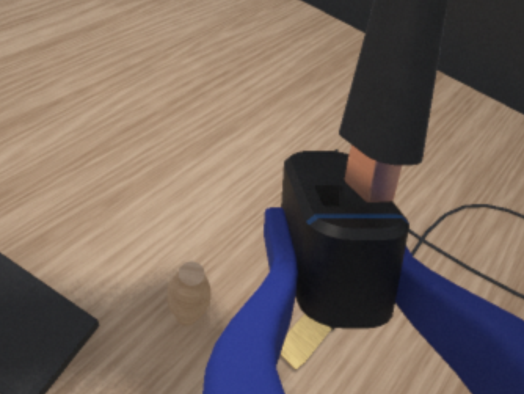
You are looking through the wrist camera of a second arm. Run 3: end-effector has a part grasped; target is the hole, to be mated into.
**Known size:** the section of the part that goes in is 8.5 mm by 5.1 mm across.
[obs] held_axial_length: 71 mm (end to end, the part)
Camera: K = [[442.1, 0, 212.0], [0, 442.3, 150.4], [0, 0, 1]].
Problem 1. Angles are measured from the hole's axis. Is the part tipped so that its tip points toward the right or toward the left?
Its tip points toward the left.
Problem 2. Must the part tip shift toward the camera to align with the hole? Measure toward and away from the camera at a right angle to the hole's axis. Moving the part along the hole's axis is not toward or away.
No
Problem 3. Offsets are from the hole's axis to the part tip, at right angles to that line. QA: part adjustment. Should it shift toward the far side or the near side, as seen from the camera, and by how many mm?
Far side, 2.5 mm
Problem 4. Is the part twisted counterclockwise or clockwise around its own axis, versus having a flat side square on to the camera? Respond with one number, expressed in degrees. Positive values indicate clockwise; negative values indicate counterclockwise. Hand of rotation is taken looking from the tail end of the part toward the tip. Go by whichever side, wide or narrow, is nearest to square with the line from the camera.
-35
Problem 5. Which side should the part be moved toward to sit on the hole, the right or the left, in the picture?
left
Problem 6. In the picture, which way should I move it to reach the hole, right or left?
left
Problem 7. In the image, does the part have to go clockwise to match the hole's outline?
Yes.
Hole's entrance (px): [332, 195]
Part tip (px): [367, 190]
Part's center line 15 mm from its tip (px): [385, 108]
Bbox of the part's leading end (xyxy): [344, 179, 393, 202]
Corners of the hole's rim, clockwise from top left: [313, 184], [340, 185], [354, 206], [323, 206]
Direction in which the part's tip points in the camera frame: [-0.06, 0.92, 0.38]
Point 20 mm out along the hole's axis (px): [344, 89]
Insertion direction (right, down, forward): [0.00, 0.93, 0.36]
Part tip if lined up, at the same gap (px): [334, 180]
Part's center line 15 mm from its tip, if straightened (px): [379, 107]
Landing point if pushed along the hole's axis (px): [365, 206]
